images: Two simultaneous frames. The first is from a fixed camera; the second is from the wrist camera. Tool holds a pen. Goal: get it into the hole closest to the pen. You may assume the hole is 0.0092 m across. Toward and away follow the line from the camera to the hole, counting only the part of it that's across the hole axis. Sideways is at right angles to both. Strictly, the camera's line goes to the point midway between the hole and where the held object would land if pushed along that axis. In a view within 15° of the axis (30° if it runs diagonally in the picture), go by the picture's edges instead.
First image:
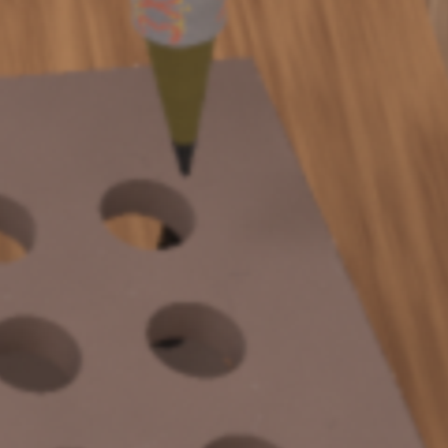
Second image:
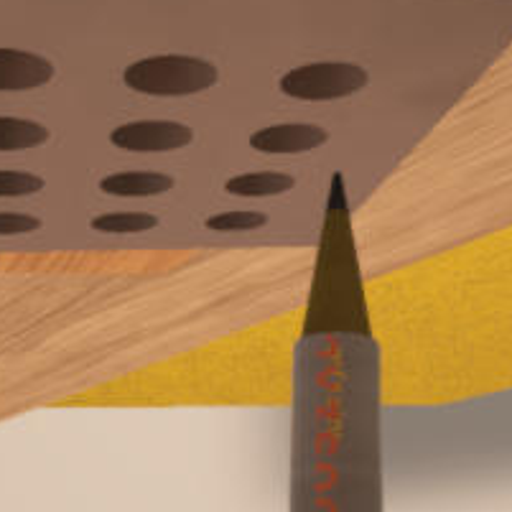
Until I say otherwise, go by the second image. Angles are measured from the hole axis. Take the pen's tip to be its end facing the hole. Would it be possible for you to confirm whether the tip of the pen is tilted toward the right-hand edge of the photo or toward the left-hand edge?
It is tilted toward the right-hand edge.
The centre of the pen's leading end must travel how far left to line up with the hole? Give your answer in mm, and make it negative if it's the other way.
0
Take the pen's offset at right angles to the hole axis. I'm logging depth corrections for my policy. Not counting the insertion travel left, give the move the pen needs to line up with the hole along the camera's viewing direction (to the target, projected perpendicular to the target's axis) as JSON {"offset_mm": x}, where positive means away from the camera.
{"offset_mm": -3}
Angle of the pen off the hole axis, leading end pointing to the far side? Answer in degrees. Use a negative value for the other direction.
10.1
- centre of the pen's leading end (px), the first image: [185, 173]
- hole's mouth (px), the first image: [147, 214]
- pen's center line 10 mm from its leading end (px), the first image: [182, 92]
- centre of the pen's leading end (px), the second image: [337, 174]
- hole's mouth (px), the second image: [324, 81]
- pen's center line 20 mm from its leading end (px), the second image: [336, 358]
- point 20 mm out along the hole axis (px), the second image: [343, 269]
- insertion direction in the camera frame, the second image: [-0.11, -0.95, 0.29]
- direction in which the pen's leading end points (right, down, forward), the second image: [-0.02, -0.89, 0.46]
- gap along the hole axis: 9 mm
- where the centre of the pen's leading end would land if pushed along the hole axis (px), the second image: [328, 94]
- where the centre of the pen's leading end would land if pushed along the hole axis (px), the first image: [170, 237]
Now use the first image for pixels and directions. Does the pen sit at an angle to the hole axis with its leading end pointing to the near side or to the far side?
near side
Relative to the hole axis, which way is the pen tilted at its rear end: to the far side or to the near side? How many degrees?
3.6 degrees to the far side
